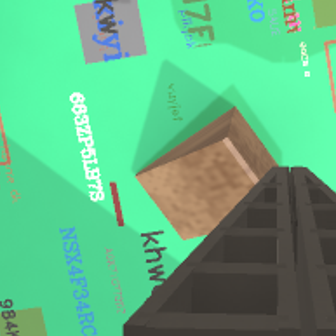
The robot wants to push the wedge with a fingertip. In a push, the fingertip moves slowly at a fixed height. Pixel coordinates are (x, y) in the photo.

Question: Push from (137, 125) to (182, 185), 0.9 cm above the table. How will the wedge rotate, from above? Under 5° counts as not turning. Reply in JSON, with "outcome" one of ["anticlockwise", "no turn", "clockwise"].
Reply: {"outcome": "anticlockwise"}
